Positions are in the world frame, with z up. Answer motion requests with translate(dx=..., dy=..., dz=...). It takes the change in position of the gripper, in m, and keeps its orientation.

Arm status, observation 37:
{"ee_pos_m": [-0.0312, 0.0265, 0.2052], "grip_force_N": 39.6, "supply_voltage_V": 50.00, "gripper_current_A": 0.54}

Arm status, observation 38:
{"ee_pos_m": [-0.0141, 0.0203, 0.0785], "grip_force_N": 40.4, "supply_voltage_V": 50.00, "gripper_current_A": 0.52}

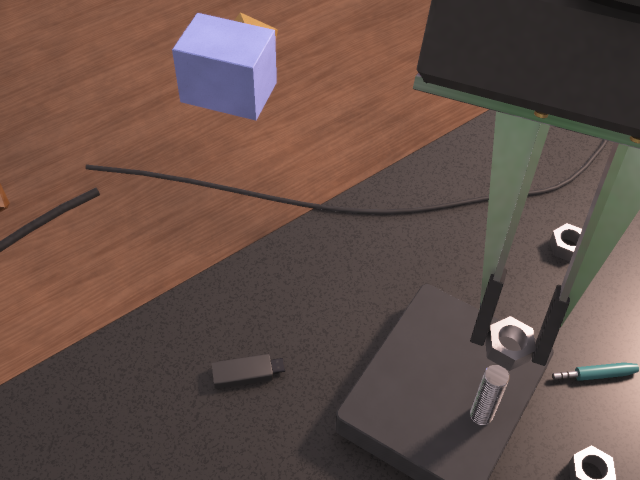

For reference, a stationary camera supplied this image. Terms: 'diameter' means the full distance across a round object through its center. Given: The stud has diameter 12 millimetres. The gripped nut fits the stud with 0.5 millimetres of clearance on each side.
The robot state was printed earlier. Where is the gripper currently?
[-0.0141, 0.0203, 0.0785]
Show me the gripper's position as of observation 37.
[-0.0312, 0.0265, 0.2052]
